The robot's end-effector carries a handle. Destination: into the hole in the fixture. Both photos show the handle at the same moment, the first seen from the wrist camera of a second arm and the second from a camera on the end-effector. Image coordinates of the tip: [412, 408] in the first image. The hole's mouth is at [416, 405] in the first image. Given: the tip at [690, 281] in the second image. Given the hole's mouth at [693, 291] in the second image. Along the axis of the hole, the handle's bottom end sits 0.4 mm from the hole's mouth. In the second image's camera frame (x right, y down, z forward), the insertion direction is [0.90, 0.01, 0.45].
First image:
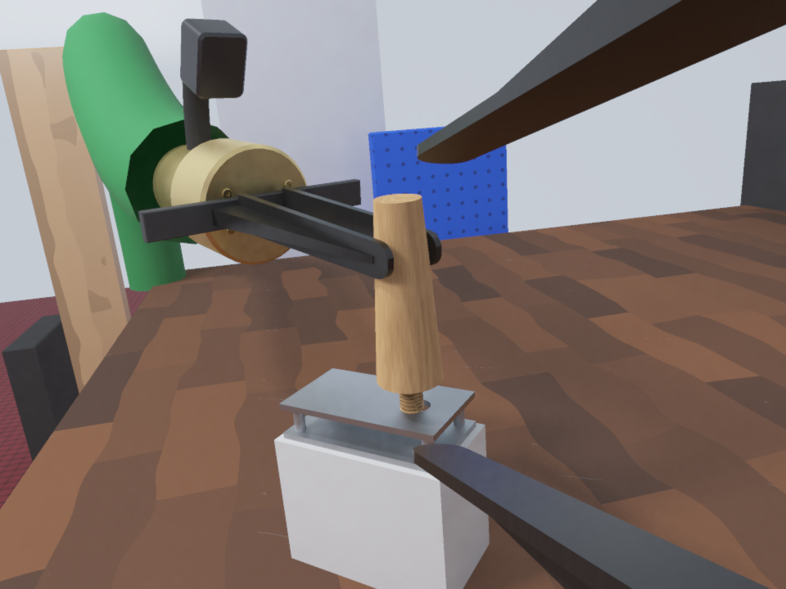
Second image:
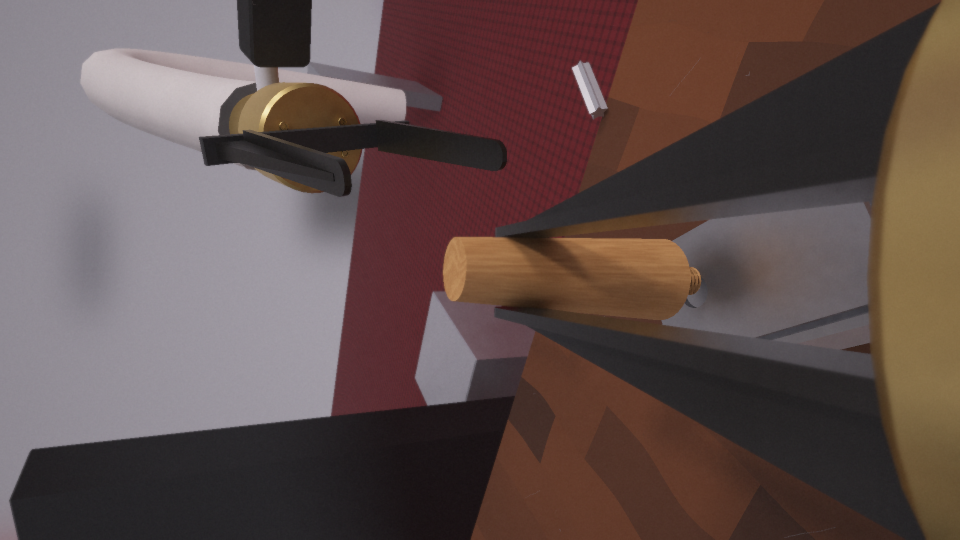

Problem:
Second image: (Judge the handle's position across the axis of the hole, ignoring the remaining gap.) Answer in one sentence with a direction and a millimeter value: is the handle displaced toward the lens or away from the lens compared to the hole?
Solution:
It is displaced 0.8 mm away from the lens.
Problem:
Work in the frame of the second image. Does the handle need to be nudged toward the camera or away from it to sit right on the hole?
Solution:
Toward it
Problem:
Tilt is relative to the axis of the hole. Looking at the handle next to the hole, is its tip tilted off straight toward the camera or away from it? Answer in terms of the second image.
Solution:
Its tip is tilted off toward the camera.
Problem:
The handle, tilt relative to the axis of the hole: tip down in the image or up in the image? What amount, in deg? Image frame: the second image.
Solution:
Down, 1.9 degrees
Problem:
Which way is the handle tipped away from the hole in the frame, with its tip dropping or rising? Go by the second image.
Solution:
dropping
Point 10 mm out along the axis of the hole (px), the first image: [415, 383]
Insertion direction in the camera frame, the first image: [0.07, 0.95, 0.29]
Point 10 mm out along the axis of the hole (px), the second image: [672, 291]
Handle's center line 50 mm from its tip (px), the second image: [567, 274]
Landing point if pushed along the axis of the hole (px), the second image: [691, 281]
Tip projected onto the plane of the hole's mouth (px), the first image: [412, 409]
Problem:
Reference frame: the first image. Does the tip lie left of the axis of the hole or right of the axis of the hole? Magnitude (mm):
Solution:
Left, 2.1 mm
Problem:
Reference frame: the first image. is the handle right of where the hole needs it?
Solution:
no
